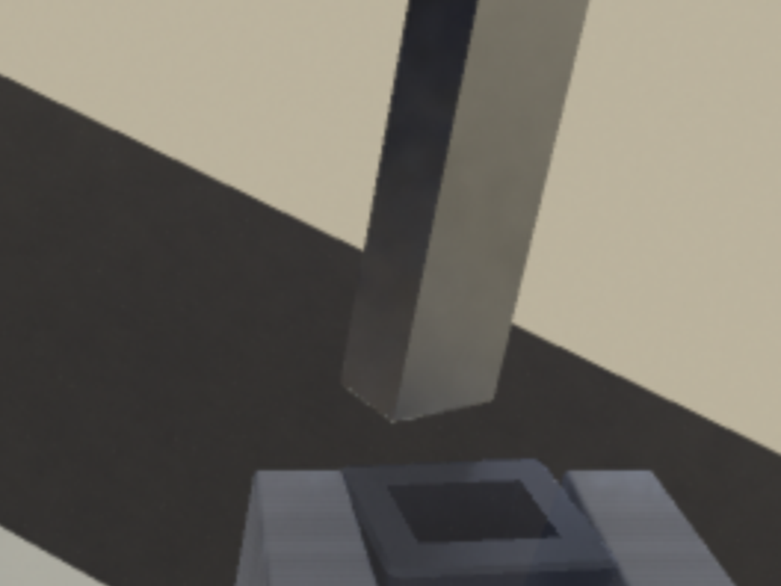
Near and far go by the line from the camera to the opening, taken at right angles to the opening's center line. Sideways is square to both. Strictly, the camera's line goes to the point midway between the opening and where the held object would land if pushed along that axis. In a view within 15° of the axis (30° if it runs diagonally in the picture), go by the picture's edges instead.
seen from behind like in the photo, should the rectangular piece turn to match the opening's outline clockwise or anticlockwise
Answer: clockwise
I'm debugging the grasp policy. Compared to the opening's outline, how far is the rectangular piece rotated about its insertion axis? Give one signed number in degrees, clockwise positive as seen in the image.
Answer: -20°
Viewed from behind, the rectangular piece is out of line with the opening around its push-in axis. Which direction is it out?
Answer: Counterclockwise
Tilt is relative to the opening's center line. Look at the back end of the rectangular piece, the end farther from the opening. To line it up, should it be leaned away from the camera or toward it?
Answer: Toward it
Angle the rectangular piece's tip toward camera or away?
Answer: away
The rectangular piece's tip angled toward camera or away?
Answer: toward
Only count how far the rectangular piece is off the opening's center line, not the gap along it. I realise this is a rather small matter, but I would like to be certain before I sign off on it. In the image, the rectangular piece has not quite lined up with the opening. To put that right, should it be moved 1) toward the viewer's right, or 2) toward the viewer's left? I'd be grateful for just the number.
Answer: 1
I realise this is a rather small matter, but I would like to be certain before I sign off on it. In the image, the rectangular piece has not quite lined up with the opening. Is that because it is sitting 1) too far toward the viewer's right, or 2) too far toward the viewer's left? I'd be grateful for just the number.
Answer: 2
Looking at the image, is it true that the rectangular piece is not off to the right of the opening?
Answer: Yes
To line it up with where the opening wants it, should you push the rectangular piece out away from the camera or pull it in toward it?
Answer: Pull in
